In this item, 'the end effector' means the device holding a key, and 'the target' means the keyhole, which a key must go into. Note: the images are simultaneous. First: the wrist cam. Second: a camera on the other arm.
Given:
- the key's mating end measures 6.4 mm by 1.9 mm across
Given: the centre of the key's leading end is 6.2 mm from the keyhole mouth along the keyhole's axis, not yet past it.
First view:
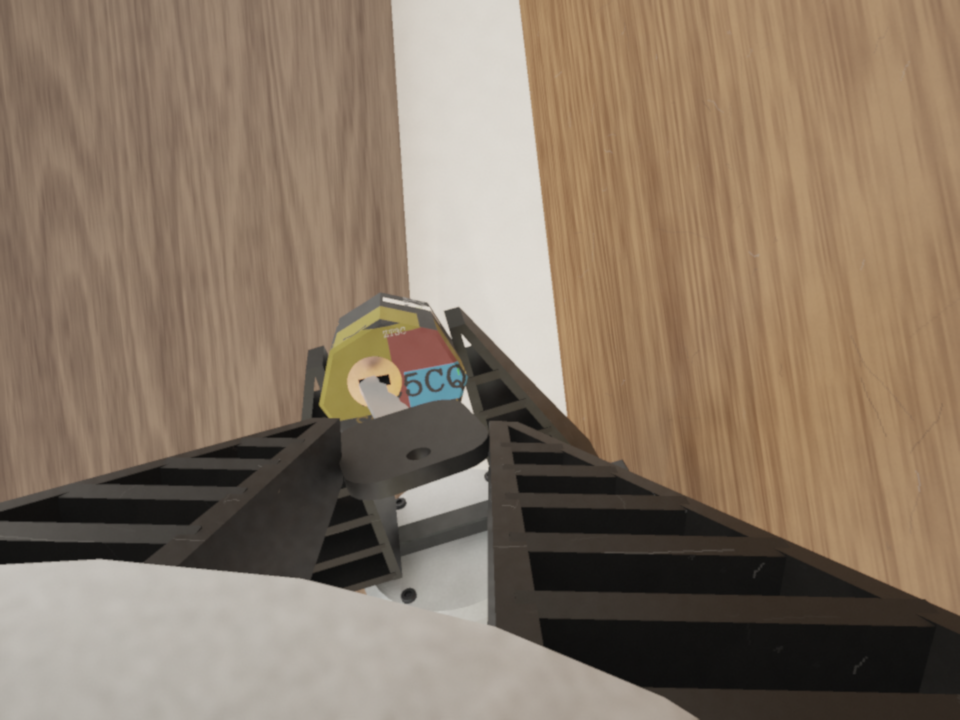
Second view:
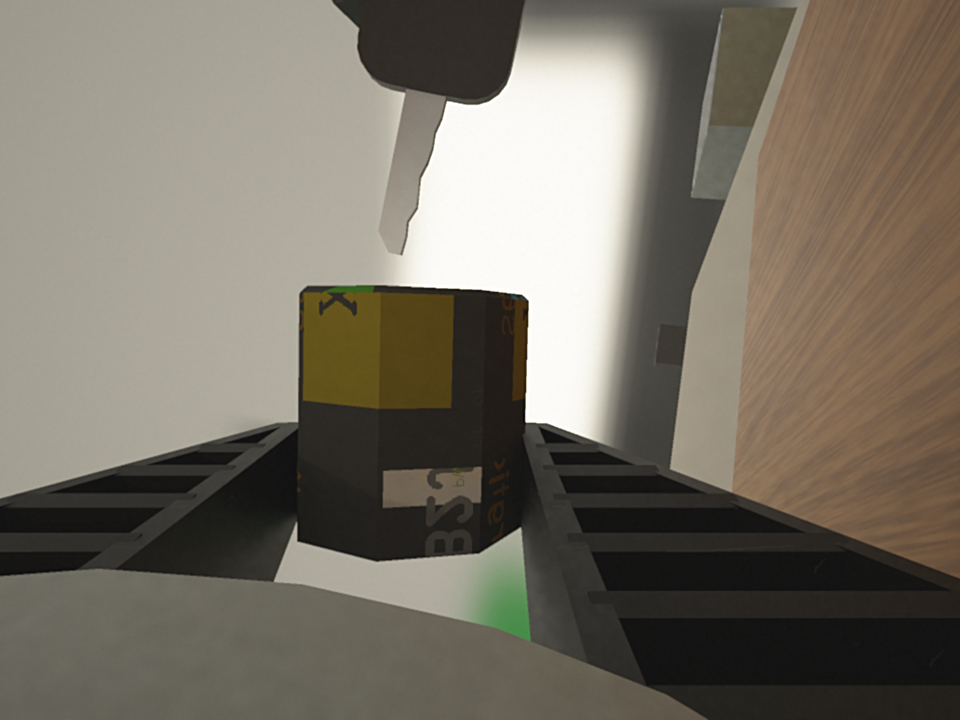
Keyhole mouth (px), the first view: (374, 382)
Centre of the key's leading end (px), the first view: (371, 380)
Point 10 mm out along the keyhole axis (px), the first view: (374, 396)
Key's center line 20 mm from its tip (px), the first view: (389, 410)
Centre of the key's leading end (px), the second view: (395, 254)
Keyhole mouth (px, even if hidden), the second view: (391, 292)
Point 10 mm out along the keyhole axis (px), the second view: (392, 227)
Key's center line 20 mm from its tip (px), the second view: (420, 127)
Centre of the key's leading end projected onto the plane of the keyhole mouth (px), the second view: (394, 293)
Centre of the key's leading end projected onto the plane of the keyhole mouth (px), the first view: (371, 372)
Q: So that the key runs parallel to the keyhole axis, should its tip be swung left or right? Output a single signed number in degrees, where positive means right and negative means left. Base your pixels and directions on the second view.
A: 10
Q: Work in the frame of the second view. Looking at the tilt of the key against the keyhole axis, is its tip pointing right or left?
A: Left
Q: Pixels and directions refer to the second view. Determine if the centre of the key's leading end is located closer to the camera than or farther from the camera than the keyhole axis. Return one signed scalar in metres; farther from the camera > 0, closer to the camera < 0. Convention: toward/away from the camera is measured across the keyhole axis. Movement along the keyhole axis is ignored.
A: 0.0025
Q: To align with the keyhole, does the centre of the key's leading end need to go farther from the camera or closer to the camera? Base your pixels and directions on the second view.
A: Closer
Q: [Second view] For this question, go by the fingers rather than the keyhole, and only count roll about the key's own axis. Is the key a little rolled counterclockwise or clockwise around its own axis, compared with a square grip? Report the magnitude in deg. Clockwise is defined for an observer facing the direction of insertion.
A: 12 deg counterclockwise
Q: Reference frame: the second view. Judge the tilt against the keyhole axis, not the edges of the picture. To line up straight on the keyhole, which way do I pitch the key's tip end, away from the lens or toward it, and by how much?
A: Toward the lens, 4°
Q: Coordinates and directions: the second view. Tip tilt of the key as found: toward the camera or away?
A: As found, the tip is tilted 4° away from the camera.
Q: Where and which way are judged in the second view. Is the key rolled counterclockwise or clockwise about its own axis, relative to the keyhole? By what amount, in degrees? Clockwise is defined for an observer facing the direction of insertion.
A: 3 deg counterclockwise
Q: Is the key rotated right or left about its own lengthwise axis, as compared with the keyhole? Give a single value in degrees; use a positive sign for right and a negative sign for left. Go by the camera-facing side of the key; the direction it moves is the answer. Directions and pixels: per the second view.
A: 3
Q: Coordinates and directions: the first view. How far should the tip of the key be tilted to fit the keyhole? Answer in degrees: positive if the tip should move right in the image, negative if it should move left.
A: +11°
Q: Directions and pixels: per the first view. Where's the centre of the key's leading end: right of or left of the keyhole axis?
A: Left
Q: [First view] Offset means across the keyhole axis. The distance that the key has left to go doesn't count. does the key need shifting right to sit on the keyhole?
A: yes
